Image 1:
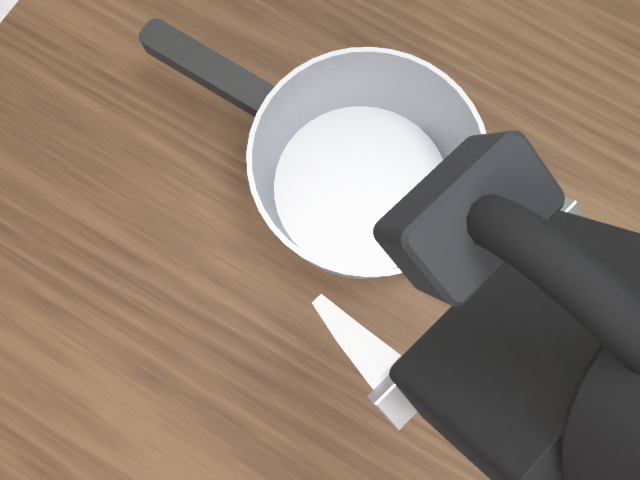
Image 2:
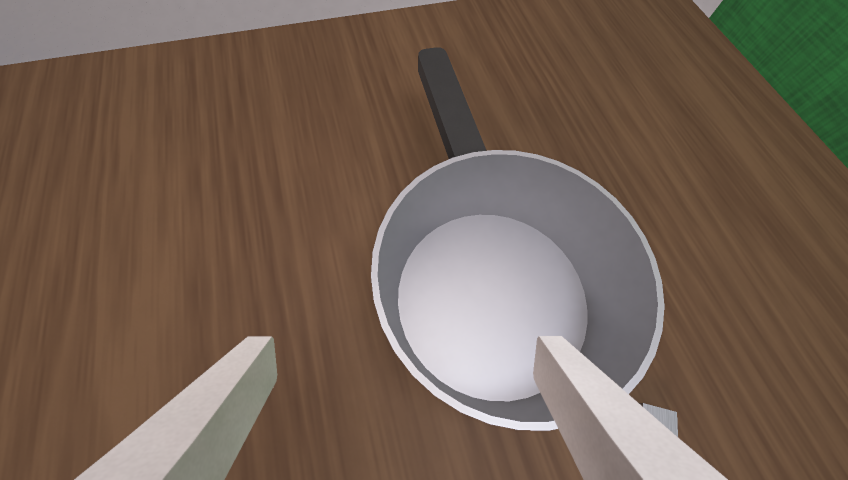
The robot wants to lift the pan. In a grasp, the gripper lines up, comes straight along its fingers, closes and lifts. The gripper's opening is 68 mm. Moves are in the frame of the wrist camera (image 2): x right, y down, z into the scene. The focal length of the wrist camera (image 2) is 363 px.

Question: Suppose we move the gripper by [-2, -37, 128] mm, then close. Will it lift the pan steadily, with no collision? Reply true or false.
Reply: false
